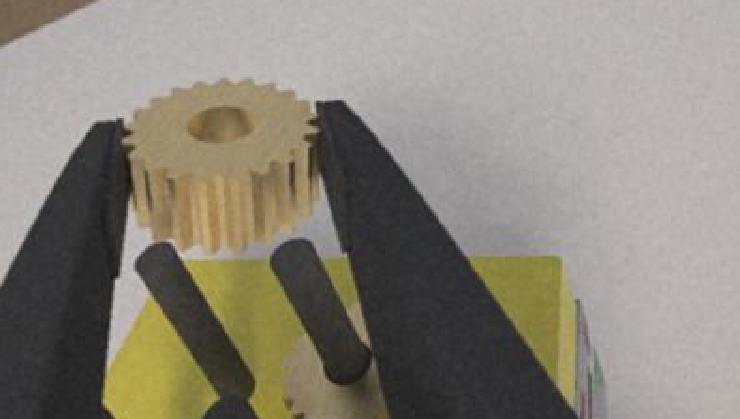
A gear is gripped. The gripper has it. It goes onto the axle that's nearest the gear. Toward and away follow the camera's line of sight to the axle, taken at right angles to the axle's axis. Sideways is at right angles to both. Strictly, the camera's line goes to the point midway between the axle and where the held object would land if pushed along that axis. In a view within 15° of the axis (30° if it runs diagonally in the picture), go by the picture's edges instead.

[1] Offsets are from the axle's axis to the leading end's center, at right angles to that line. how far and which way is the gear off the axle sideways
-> 6.5 mm left
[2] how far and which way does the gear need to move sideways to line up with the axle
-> 6.5 mm right
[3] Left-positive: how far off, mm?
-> 6.5 mm
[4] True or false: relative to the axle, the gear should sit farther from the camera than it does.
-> True
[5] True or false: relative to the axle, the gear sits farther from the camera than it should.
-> False
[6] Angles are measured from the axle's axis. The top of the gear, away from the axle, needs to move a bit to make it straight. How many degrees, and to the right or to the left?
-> 20° to the left
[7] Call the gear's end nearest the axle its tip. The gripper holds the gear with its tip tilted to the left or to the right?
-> The tip is tilted to the left.
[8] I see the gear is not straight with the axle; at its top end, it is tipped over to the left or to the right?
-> It is tipped to the right.
